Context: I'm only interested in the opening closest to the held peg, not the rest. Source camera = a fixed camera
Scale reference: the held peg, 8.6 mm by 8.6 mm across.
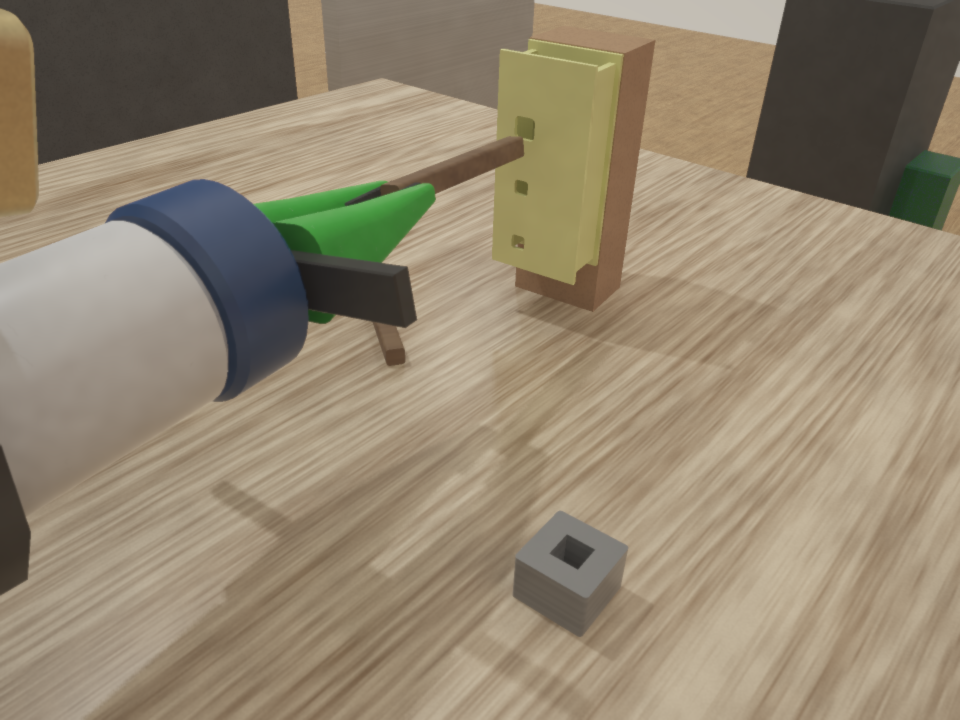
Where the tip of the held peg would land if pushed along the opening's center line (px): [524, 141]

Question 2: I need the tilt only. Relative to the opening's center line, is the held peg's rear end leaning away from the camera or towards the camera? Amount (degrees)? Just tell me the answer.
Towards, 1 deg

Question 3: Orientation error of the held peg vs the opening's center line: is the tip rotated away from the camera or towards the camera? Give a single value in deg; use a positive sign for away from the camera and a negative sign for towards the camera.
+1
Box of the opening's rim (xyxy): [514, 115, 535, 142]
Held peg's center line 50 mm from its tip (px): [446, 174]

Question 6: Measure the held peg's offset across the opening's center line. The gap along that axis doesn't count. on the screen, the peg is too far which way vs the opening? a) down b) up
a

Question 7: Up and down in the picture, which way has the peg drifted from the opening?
Down

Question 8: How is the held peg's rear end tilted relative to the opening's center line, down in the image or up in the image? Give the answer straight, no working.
Up

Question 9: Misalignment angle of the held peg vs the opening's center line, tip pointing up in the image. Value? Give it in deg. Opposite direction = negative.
-3
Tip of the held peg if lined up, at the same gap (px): [514, 133]
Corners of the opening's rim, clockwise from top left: [515, 115], [535, 119], [533, 142], [514, 137]

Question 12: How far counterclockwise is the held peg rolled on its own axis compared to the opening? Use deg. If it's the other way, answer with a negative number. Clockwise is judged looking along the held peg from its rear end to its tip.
+10
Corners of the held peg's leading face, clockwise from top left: [505, 136], [523, 136], [524, 157], [507, 156]
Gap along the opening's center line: 0.82 cm

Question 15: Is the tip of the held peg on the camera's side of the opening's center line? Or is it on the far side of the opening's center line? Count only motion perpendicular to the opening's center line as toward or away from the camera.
Far side

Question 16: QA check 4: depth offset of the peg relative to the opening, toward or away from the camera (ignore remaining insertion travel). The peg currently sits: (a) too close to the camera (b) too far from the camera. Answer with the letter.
b
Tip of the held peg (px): [515, 146]

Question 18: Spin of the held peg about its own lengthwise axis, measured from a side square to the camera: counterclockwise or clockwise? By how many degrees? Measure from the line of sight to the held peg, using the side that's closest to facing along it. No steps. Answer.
Clockwise, 20 deg
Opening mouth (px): [524, 128]
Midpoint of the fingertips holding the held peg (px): [407, 190]
